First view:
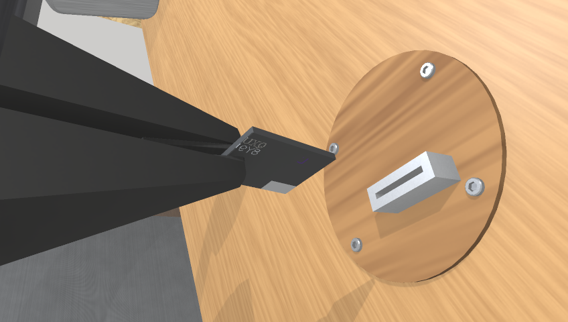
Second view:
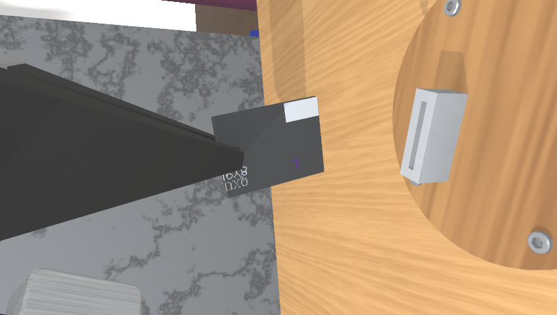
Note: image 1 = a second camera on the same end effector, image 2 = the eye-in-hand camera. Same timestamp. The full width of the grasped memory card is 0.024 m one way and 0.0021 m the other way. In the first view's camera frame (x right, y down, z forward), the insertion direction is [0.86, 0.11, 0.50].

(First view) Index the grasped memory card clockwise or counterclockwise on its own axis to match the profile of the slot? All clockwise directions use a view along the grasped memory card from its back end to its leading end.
Clockwise

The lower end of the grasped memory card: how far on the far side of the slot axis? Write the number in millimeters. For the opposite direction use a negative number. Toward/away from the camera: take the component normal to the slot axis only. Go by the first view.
1

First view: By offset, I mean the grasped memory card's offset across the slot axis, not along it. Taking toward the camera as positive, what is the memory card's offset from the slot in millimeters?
-1 mm

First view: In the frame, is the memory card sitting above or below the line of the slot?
Below

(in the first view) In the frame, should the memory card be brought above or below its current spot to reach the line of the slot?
Above

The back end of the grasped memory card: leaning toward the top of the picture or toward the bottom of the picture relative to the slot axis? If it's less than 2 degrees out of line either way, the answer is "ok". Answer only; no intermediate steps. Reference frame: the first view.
Up

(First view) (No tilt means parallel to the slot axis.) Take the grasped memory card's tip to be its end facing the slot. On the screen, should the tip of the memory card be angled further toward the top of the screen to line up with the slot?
Yes

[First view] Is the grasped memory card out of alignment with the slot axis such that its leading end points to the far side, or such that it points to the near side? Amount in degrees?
9.9 degrees to the far side

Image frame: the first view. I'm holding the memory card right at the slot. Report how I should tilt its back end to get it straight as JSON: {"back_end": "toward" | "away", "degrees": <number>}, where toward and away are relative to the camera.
{"back_end": "away", "degrees": 9.9}
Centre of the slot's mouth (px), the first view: (397, 183)
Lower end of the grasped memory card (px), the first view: (309, 174)
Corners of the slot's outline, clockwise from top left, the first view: (375, 193), (421, 165), (423, 171), (376, 199)
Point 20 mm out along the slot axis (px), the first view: (356, 178)
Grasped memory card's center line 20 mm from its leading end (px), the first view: (260, 162)
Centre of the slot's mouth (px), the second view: (417, 136)
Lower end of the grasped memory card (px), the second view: (319, 134)
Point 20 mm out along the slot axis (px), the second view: (369, 137)
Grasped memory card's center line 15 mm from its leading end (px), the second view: (274, 145)
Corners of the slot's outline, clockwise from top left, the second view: (421, 100), (426, 102), (412, 170), (408, 167)
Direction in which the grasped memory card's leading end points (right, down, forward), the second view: [0.92, -0.23, 0.32]
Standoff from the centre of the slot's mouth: 39 mm
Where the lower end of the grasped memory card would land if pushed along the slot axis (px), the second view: (417, 132)
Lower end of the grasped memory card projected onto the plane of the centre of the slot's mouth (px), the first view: (395, 185)

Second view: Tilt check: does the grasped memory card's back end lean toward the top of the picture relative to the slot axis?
No

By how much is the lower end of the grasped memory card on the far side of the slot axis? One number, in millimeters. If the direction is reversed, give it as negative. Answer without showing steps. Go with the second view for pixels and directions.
0

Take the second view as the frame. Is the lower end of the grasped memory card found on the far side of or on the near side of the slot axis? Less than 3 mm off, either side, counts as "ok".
ok
